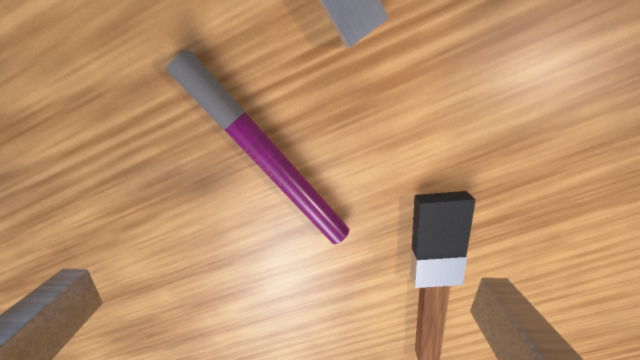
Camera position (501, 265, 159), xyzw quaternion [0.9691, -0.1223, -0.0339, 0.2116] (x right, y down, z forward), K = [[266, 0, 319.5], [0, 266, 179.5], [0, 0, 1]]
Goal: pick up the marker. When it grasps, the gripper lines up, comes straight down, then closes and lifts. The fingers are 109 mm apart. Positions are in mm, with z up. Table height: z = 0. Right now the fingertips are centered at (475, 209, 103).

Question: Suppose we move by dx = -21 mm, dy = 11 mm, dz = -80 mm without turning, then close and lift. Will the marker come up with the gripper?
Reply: No
